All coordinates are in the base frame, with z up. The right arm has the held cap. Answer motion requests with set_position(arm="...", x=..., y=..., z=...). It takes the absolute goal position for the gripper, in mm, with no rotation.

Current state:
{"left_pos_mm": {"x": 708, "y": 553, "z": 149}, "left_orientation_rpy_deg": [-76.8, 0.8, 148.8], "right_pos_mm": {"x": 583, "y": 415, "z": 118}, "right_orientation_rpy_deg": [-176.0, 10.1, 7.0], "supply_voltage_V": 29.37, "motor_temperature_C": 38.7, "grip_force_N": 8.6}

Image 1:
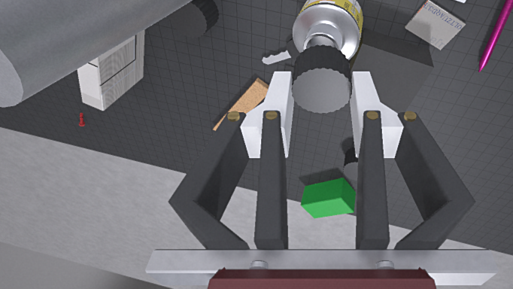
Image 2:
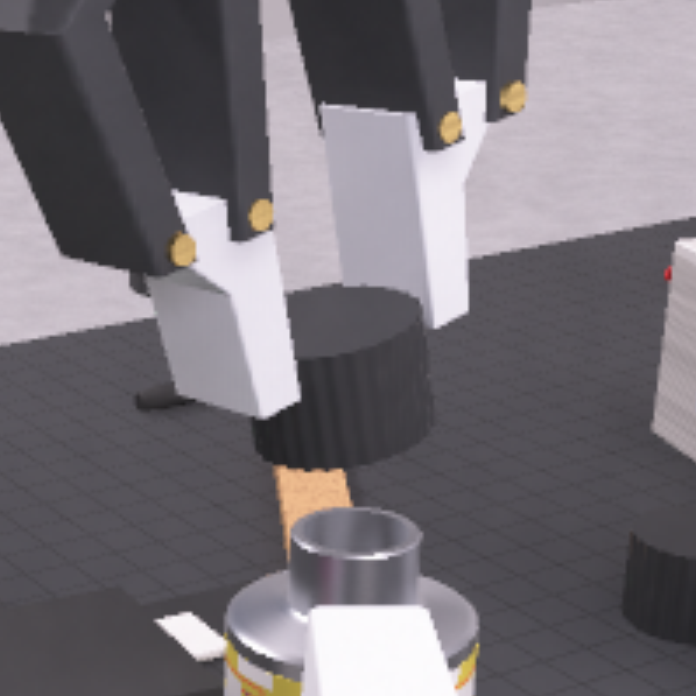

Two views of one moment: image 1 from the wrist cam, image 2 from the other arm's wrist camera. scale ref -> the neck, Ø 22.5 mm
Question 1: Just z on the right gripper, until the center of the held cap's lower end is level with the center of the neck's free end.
set_position(arm="right", x=583, y=415, z=99)
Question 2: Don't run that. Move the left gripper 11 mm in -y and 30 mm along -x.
set_position(arm="left", x=678, y=542, z=149)
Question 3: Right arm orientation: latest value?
[-176.0, 10.1, 7.0]
